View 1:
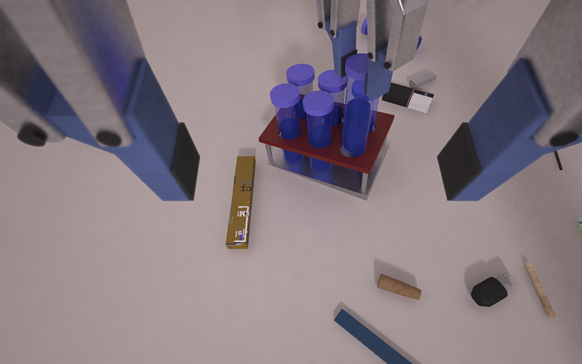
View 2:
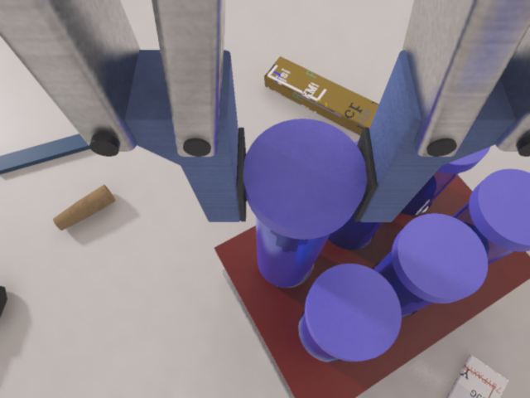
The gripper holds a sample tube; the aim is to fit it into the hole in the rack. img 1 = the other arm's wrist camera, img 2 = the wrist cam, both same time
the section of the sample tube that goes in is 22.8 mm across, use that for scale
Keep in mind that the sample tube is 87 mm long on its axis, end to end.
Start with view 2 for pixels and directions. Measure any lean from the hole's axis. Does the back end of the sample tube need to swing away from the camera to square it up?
Yes
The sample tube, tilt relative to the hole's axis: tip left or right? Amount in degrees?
Left, 0.8°
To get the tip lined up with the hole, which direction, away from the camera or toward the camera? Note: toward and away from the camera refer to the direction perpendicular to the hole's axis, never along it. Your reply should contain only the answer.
Away
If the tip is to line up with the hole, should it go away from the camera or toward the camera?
Away
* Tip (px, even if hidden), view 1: [353, 146]
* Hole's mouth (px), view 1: [352, 148]
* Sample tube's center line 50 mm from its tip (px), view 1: [358, 103]
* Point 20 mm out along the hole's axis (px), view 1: [353, 133]
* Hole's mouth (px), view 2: [286, 259]
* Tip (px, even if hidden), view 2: [284, 260]
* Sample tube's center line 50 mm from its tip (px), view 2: [292, 224]
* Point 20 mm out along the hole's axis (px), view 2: [288, 245]
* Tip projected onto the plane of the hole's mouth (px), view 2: [284, 262]
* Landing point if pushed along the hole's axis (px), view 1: [353, 148]
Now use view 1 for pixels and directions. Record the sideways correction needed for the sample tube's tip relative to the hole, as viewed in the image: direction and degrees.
Right, 2.1°
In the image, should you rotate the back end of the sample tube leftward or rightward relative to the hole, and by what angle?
Leftward, 2.1°
